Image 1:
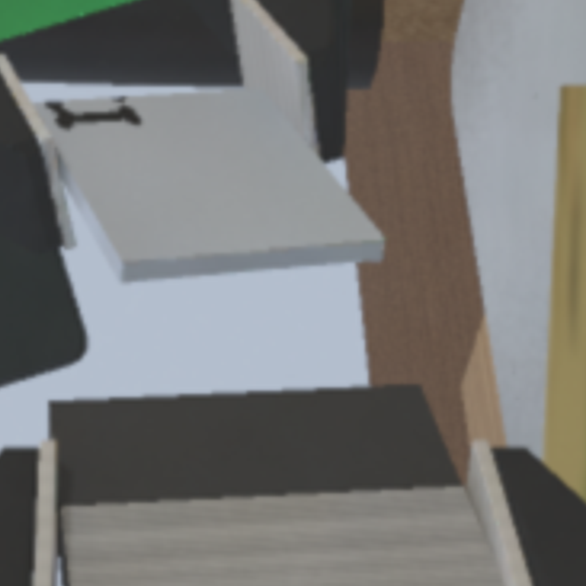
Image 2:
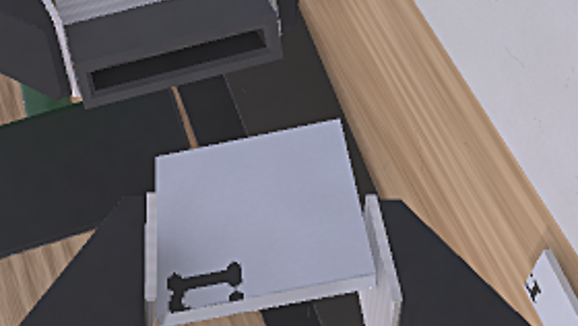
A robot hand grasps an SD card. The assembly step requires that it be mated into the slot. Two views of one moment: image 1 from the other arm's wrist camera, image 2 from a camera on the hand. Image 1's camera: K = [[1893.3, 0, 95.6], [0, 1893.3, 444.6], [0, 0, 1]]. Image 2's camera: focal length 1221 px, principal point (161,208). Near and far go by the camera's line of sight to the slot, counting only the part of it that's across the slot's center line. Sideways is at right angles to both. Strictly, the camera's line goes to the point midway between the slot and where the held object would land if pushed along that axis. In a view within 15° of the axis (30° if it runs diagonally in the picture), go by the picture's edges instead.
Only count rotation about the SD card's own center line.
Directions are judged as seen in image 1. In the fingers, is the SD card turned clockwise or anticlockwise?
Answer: clockwise
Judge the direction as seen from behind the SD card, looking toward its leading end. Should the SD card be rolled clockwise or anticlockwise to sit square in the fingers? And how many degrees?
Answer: 15° clockwise
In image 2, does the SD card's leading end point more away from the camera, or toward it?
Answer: away
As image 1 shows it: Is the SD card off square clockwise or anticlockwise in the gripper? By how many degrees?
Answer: 15° clockwise
